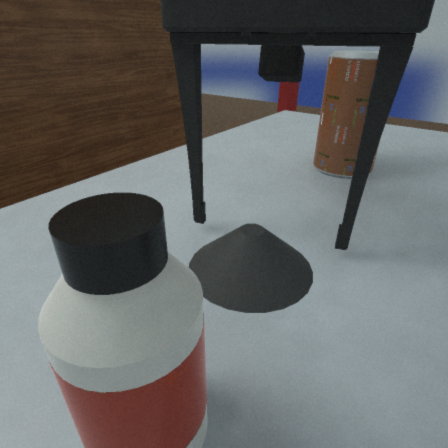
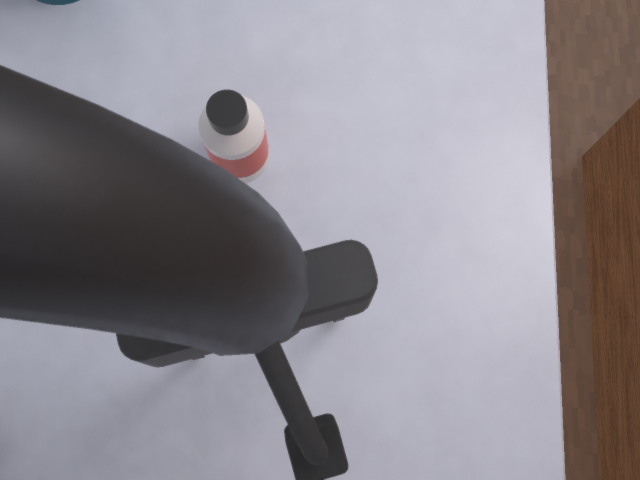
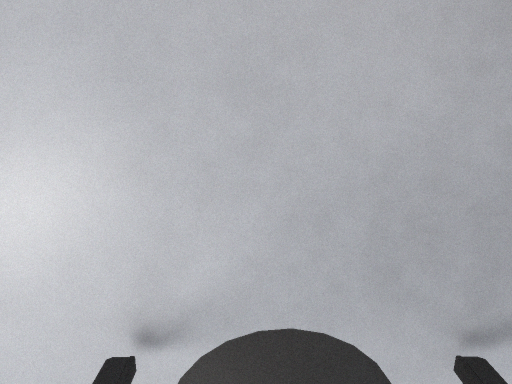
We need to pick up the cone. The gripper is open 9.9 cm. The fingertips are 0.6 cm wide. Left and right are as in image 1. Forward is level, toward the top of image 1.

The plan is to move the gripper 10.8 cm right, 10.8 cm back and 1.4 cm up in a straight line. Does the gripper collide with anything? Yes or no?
Yes
